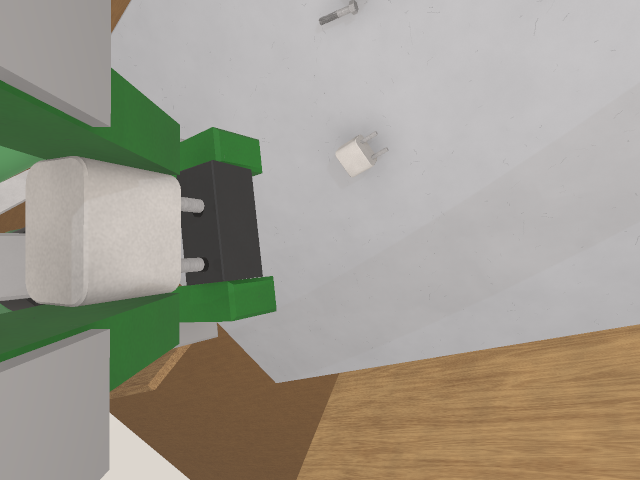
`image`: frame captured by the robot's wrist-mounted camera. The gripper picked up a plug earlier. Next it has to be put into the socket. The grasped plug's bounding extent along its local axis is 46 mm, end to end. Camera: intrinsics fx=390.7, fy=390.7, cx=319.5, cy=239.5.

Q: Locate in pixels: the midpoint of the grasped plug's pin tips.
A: (200, 235)

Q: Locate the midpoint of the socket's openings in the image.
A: (200, 237)

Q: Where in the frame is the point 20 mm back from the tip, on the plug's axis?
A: (150, 234)

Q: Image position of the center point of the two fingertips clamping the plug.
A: (140, 234)

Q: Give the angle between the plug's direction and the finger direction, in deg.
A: 25

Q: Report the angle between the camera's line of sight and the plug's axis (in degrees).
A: 42

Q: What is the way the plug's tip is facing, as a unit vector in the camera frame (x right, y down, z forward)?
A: [0.42, 0.01, 0.91]

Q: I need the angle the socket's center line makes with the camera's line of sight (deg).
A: 48

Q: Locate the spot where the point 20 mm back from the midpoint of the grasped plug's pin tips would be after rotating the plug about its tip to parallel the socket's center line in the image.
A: (145, 233)

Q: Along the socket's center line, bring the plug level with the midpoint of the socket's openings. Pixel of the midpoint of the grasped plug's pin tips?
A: (211, 235)

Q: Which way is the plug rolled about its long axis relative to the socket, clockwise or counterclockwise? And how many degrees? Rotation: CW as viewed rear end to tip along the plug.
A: 8 degrees clockwise

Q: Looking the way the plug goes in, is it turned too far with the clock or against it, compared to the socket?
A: With it

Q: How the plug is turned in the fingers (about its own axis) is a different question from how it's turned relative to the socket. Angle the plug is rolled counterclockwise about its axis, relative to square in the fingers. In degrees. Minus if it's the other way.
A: 0

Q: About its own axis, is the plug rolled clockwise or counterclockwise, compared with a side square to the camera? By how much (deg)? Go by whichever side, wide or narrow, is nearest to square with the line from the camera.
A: 2 degrees counterclockwise

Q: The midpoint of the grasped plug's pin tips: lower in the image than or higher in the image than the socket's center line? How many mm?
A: 1 mm higher

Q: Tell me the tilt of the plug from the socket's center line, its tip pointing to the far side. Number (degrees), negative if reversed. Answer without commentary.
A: 6

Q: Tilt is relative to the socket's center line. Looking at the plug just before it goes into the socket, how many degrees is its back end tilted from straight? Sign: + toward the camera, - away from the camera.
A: +6°

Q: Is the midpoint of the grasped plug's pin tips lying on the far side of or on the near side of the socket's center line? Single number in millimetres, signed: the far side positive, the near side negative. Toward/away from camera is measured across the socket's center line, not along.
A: -5

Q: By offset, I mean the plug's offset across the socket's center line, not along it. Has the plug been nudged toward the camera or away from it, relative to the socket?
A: Toward it
